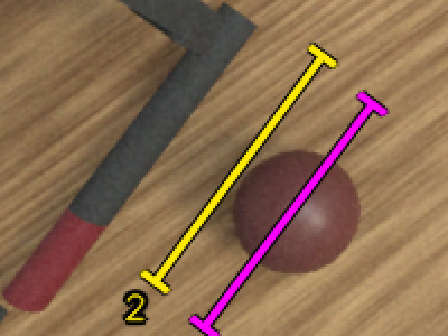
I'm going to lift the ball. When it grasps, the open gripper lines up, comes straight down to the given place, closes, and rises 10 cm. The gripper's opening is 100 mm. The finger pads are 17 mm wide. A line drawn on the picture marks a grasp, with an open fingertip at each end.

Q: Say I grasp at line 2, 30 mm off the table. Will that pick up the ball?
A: No
